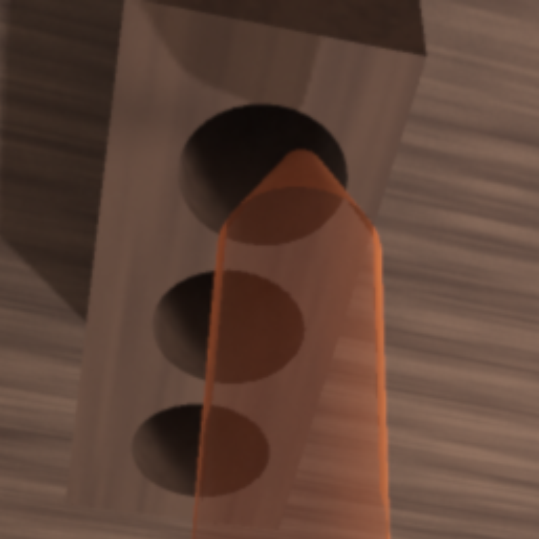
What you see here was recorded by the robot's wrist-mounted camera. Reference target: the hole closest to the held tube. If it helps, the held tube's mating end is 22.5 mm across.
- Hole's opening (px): (263, 178)
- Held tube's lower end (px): (301, 166)
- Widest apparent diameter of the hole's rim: 170 px
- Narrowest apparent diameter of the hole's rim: 141 px
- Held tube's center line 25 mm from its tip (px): (298, 278)
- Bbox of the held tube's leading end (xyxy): [282, 149, 320, 182]
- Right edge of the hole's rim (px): (347, 178)
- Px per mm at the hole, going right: 6.5
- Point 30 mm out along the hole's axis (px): (262, 309)
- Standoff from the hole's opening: 9.2 mm
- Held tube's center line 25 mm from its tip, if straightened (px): (304, 280)
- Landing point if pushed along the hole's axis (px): (300, 128)
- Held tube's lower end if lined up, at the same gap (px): (262, 215)
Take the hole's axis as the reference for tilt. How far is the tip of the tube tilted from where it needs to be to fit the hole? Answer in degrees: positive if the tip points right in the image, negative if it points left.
+2°
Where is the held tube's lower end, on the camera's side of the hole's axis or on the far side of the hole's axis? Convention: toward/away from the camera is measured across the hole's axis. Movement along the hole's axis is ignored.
Camera's side
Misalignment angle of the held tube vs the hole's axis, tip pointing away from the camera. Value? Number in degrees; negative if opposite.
1
